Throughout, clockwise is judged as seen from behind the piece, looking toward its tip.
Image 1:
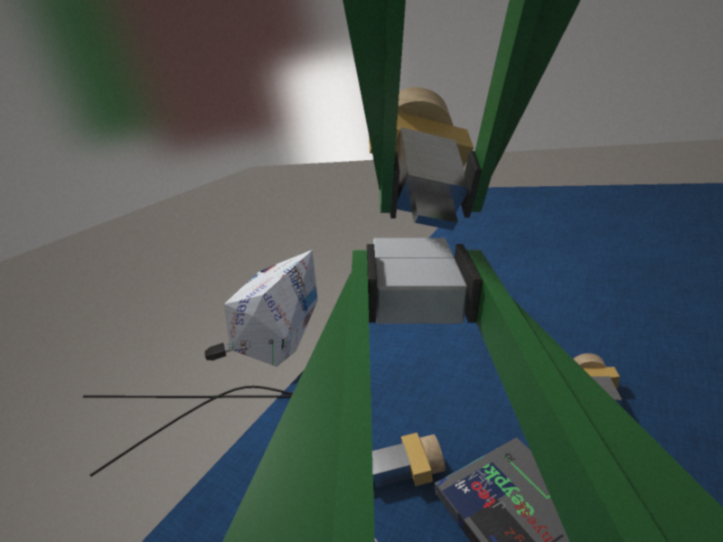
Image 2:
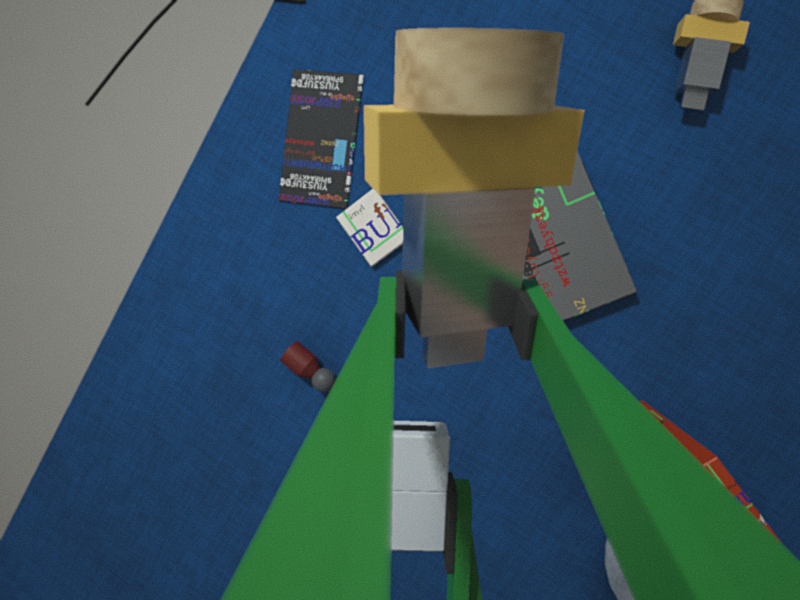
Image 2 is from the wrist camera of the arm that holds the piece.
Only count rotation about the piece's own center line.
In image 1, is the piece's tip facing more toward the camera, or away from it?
toward
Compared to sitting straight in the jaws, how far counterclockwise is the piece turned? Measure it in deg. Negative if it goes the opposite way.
+15
